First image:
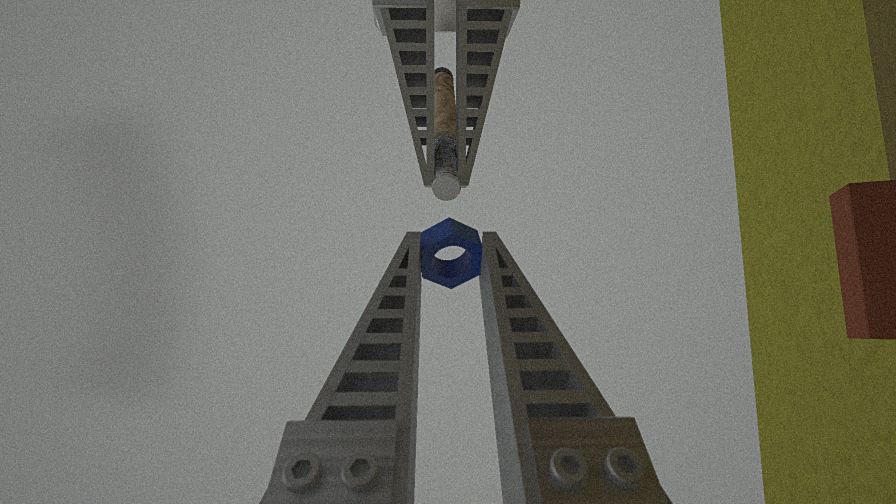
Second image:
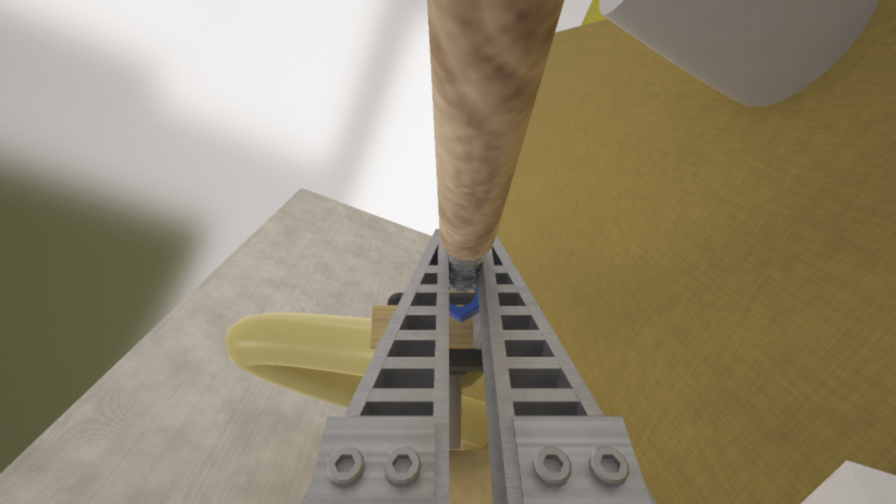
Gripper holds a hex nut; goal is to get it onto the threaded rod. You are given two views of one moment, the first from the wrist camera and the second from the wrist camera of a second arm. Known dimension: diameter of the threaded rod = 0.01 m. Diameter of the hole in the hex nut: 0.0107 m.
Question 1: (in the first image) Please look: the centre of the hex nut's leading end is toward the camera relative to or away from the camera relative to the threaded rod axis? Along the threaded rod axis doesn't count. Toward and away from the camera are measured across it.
Away
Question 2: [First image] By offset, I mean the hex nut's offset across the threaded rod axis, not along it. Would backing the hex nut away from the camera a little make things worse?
Yes
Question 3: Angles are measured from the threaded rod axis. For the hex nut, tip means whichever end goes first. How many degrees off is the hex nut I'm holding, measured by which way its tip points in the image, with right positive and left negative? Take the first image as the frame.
-5°
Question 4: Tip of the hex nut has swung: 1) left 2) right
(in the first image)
1
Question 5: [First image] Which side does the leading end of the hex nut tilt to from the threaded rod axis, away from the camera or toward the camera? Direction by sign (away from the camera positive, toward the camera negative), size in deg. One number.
2
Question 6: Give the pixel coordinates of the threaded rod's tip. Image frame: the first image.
(446, 188)
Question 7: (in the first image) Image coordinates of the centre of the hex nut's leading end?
(448, 244)
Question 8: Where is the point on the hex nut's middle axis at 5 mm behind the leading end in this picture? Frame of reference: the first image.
(450, 255)
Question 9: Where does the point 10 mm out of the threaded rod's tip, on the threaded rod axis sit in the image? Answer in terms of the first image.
(446, 204)
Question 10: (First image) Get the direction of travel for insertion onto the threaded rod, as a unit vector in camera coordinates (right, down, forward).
[-0.02, -0.61, 0.79]
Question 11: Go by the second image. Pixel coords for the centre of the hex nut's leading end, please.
(460, 291)
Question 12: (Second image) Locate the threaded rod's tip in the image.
(462, 276)
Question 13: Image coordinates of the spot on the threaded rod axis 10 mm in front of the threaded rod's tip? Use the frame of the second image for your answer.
(461, 285)
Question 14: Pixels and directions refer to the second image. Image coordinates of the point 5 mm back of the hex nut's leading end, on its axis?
(460, 295)
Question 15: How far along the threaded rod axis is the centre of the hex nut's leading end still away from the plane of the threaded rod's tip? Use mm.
27.6 mm
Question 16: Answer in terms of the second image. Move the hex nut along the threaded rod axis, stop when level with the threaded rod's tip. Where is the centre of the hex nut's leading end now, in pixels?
(462, 268)
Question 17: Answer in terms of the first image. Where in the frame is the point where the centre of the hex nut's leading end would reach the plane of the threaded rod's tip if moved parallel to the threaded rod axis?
(446, 194)
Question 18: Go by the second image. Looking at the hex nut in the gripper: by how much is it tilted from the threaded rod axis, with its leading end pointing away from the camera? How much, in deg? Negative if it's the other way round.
2
